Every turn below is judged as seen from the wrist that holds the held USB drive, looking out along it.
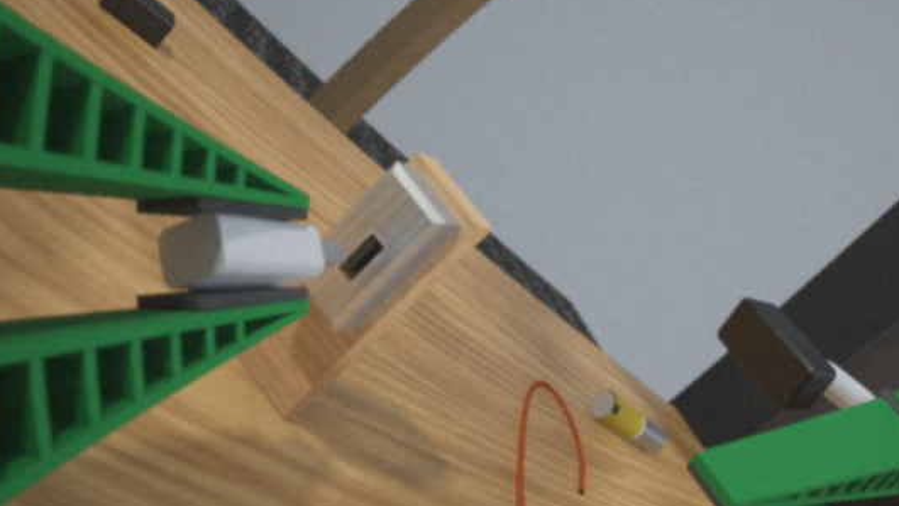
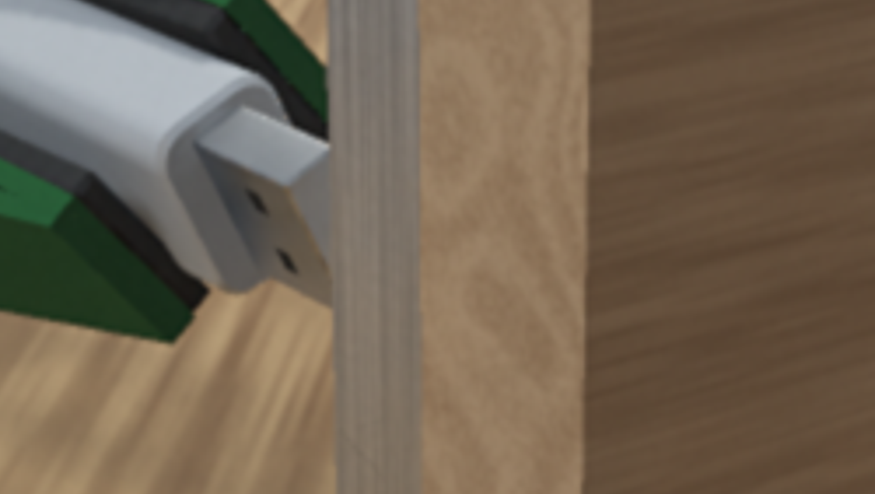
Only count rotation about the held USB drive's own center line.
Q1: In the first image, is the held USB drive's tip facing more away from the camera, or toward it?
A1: away
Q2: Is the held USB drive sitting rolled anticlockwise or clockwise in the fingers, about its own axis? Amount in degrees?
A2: anticlockwise, 15°
